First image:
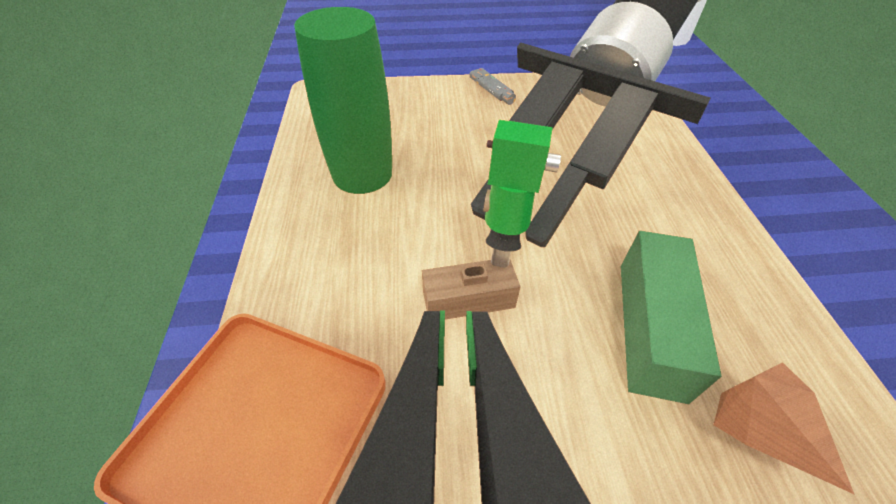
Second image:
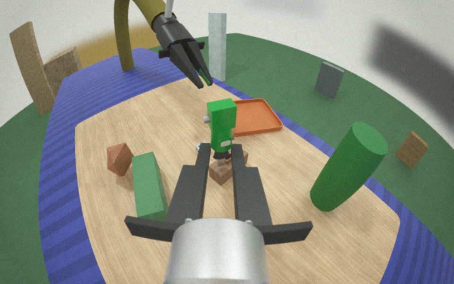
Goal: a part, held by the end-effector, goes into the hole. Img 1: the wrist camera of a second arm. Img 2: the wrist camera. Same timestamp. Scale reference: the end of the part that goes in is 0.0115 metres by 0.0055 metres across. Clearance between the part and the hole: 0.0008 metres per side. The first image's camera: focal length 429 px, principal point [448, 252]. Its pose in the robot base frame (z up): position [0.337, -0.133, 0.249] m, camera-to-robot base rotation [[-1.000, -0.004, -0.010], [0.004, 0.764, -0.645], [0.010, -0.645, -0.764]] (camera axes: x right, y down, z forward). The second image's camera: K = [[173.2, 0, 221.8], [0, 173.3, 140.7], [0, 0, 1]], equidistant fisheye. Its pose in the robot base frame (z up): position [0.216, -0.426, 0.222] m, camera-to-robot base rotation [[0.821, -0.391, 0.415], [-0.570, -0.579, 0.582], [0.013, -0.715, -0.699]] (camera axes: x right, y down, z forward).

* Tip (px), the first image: [499, 263]
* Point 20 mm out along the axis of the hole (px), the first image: [476, 250]
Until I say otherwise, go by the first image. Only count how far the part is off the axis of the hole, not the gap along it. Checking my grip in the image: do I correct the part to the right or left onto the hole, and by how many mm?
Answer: Left, 15.3 mm
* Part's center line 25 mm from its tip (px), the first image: [504, 237]
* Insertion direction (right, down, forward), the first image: [-0.01, 0.64, 0.76]
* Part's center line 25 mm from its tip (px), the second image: [221, 152]
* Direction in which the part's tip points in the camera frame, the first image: [-0.03, 0.66, 0.75]
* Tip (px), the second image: [221, 164]
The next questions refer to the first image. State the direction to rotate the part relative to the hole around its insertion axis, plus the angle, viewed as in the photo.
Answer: counterclockwise, 25°
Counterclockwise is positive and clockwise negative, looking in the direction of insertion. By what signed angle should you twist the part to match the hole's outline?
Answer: +25°
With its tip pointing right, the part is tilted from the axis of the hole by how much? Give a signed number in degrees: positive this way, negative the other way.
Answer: -1
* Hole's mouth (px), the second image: [228, 156]
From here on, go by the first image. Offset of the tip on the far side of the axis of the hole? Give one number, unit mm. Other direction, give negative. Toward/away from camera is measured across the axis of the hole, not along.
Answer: 8.6
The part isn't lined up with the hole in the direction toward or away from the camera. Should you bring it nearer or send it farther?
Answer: Nearer
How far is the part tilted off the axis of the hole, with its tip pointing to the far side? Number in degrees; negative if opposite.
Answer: -1
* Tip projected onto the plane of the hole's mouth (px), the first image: [499, 263]
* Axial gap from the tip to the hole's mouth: 0.2 mm
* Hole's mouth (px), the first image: [474, 271]
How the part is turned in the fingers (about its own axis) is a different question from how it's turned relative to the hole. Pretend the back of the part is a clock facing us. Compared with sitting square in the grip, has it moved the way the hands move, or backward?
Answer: It has moved backward, 22°.
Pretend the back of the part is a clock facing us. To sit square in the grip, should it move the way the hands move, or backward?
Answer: It should move the way the hands move, 22°.
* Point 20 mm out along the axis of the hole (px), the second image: [228, 147]
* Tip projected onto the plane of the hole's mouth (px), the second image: [221, 164]
